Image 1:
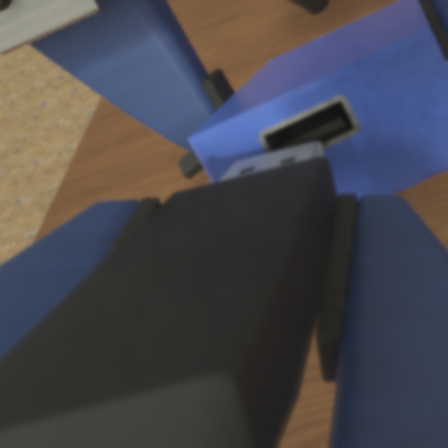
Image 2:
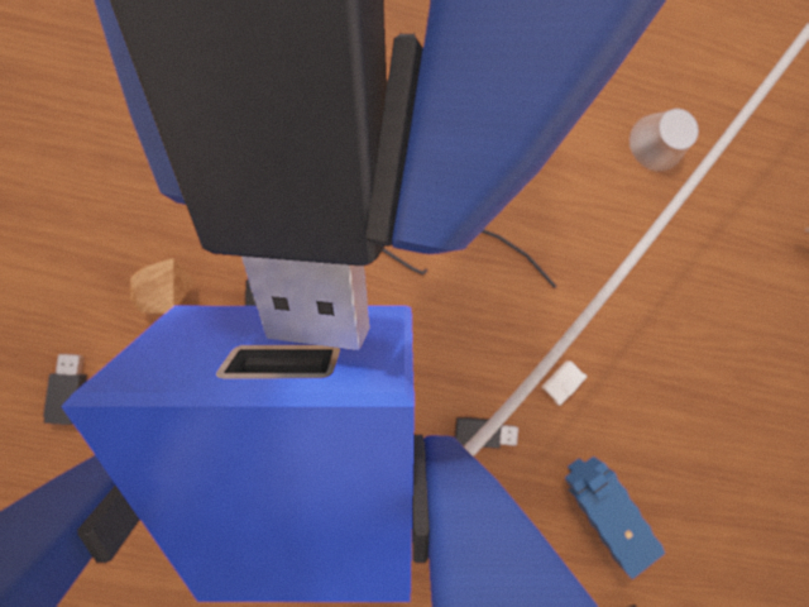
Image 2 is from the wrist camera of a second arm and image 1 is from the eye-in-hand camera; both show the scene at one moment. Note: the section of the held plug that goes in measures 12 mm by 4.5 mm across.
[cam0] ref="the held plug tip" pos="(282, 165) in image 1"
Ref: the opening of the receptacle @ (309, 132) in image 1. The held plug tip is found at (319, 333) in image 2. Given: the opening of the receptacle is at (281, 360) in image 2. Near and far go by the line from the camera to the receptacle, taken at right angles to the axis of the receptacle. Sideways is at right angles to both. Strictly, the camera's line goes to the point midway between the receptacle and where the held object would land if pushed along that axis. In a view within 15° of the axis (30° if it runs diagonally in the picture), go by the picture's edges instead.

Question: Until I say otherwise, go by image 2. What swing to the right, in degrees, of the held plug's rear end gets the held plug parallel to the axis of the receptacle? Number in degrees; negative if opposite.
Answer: 2

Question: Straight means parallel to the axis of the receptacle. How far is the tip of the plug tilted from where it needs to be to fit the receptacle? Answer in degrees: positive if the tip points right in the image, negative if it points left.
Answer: +2°

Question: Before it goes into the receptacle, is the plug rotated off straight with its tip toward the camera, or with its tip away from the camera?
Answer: It's rotated with its tip away from the camera.

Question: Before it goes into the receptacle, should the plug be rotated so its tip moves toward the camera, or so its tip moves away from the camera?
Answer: It should be rotated so its tip moves toward the camera.

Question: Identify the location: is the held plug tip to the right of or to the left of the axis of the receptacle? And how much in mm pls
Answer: 5.0 mm right

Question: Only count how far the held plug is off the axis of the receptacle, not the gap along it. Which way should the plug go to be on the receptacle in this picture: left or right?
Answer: left

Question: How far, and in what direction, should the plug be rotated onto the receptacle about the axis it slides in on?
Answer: 12 degrees counterclockwise

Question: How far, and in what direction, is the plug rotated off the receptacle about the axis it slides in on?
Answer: 12 degrees clockwise

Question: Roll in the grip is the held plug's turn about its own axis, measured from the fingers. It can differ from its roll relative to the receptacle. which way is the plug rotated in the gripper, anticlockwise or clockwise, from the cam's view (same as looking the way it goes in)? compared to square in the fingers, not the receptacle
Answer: anticlockwise

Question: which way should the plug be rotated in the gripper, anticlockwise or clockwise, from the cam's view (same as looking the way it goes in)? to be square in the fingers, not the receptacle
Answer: clockwise
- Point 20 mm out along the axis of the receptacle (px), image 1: (278, 203)
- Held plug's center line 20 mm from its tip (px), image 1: (235, 240)
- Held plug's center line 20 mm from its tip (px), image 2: (285, 164)
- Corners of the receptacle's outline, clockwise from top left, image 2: (239, 349), (334, 349), (326, 374), (222, 374)
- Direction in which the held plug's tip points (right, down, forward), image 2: [0.02, 0.83, 0.55]
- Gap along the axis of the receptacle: 2.7 mm
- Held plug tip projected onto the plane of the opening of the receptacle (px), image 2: (321, 351)
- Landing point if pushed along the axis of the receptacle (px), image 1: (286, 157)
